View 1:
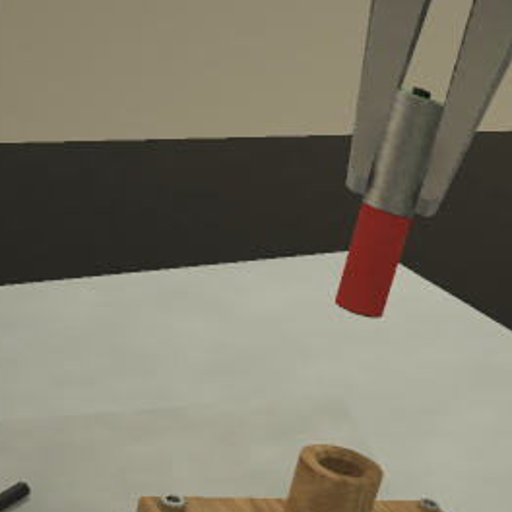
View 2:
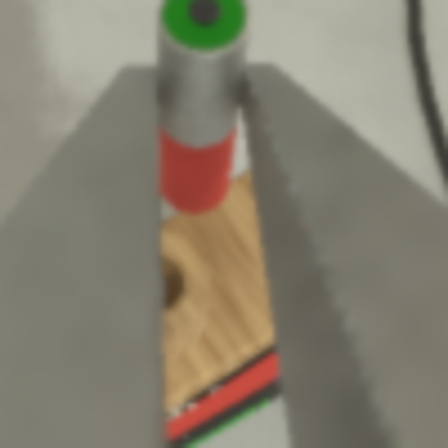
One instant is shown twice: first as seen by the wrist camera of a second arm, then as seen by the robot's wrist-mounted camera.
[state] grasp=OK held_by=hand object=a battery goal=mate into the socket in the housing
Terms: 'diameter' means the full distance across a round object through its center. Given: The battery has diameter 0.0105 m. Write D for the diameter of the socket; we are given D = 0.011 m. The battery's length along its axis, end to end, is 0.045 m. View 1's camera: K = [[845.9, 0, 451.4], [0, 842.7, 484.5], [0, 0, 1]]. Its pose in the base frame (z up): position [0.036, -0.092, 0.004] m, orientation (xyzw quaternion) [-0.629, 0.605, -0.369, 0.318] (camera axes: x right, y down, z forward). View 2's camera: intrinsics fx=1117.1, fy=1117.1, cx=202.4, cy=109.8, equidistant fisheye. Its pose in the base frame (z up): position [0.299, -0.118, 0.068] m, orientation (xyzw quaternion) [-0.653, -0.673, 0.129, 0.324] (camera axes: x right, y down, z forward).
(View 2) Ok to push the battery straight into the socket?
No. Shift the battery 6 mm left and 2 mm closer to the camera. Then guide it straight in.

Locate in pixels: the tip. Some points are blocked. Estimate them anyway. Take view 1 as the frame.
(358, 309)

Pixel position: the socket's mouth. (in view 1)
(342, 463)

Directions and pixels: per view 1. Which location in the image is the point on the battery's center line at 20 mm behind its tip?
(385, 217)

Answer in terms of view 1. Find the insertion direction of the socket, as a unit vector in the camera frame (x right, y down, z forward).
[-0.32, 0.88, 0.36]

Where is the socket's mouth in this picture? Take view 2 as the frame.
(152, 281)

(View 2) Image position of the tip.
(193, 182)

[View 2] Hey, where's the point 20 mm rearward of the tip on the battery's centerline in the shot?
(197, 116)

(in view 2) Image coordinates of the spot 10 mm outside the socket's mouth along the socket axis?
(151, 260)

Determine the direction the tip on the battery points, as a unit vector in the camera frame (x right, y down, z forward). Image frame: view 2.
[-0.03, 0.48, 0.88]

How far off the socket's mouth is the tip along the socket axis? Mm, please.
36 mm

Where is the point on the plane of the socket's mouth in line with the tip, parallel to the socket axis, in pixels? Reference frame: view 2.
(188, 269)

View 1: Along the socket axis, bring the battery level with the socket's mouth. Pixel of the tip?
(314, 459)
